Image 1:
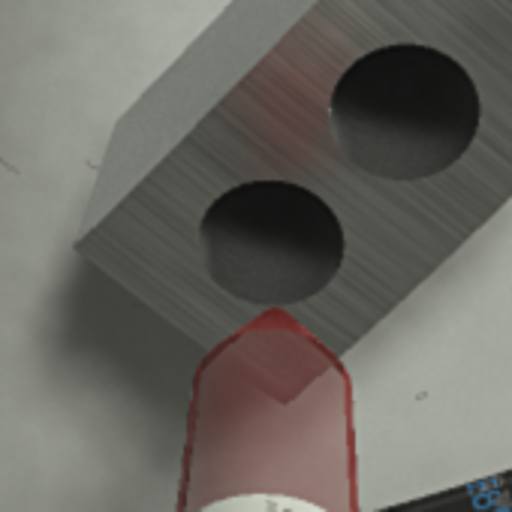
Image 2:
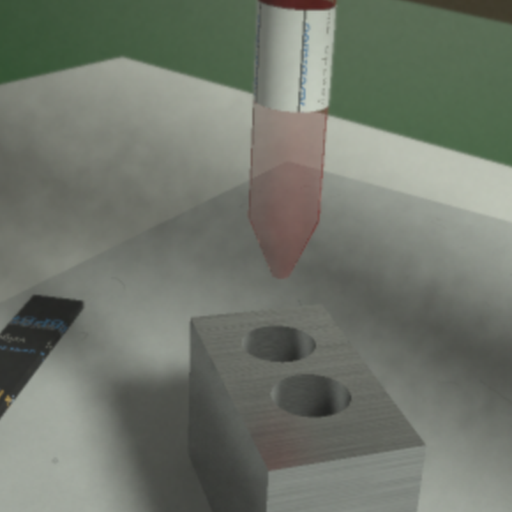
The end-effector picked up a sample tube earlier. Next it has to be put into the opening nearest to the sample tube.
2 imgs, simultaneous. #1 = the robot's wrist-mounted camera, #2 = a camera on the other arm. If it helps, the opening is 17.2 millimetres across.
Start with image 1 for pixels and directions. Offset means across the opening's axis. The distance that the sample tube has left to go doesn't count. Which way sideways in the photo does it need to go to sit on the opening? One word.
left

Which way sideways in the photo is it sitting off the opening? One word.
right

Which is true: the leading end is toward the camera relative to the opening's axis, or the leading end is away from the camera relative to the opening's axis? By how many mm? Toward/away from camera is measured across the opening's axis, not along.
0 mm

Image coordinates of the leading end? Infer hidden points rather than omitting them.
[275, 322]

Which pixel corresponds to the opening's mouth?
[270, 244]

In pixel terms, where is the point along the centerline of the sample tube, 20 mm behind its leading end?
[271, 429]

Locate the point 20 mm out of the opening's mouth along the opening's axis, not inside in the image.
[266, 331]

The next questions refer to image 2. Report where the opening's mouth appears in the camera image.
[278, 343]

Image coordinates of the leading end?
[280, 275]

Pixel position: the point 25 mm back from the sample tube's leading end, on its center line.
[286, 169]

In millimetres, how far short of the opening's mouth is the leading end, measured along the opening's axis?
18 mm

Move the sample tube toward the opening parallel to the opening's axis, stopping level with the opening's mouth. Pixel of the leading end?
[276, 345]

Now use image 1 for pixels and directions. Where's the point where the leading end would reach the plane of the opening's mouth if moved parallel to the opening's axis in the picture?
[278, 245]
